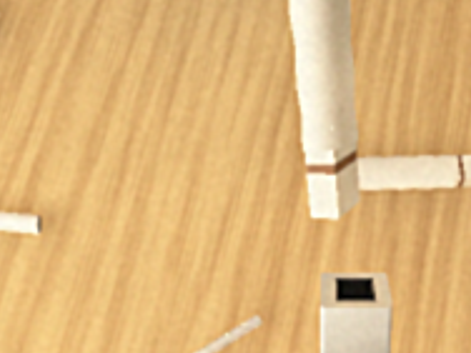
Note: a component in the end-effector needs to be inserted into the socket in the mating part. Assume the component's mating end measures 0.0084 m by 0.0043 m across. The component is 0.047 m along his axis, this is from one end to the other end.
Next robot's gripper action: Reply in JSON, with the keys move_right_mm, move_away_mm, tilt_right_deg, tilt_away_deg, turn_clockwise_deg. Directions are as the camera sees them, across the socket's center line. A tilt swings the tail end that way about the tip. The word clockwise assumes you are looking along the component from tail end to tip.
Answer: {"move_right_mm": 3.1, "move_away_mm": 4.0, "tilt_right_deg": 5, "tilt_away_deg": 1, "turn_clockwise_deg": -24}

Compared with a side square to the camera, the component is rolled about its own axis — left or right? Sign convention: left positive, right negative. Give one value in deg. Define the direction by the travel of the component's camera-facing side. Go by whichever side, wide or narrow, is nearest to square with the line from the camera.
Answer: 24

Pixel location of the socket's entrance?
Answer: [355, 289]

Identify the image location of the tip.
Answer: [336, 209]

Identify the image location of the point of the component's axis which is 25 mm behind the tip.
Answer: [321, 19]

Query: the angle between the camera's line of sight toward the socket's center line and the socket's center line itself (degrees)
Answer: 69 deg

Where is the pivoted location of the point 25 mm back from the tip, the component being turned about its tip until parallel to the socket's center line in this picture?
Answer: [337, 18]

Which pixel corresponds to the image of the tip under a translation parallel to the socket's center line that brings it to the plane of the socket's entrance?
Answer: [335, 298]
